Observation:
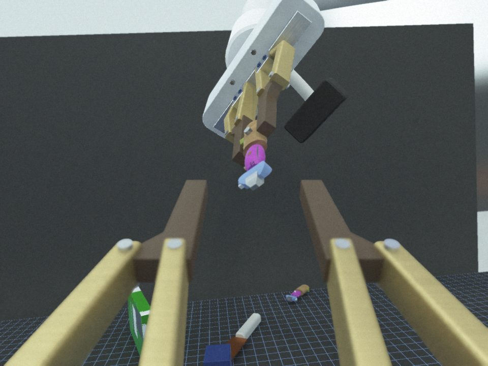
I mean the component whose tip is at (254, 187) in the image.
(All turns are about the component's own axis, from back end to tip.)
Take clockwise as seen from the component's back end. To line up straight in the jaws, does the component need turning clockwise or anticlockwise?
clockwise
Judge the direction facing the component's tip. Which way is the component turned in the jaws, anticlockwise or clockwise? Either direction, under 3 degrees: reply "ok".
clockwise
